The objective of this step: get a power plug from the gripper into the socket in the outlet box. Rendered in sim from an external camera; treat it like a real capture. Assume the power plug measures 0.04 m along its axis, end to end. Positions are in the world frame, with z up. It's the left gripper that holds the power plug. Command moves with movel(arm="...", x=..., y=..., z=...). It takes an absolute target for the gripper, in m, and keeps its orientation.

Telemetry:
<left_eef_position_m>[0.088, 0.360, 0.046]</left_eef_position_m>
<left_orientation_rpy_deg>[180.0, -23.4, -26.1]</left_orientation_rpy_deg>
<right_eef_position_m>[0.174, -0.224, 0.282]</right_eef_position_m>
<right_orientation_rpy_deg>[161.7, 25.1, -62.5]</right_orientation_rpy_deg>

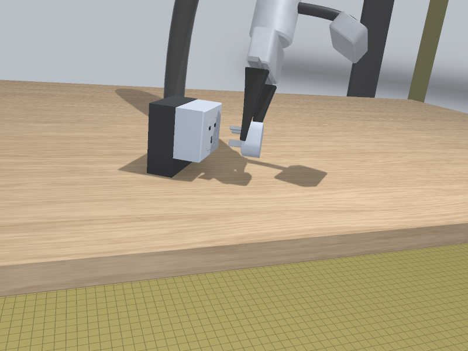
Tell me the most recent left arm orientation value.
[180.0, -23.4, -26.1]
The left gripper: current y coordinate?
0.360
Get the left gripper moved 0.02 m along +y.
movel(arm="left", x=0.088, y=0.380, z=0.046)
